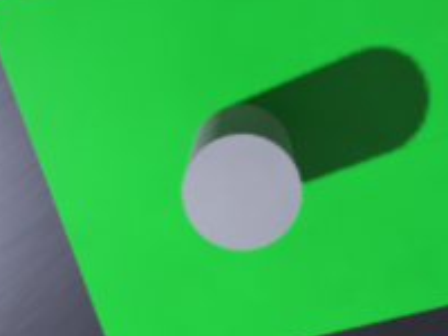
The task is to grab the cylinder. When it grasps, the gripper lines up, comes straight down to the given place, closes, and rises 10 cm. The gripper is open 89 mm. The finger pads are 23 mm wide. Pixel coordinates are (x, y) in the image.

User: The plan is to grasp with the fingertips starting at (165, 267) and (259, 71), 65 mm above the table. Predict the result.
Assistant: It's held firmly, and lifts cleanly.
